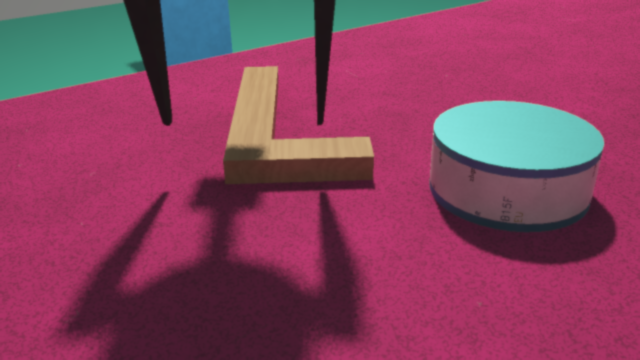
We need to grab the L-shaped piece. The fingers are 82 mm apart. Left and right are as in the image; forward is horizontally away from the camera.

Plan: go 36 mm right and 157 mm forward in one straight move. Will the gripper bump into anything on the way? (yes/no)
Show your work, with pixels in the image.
Path of the gripper's tip: (244, 123) to (311, 41)
Height above the table: 32 mm to 32 mm
Nothing is in the way.
Answer: no
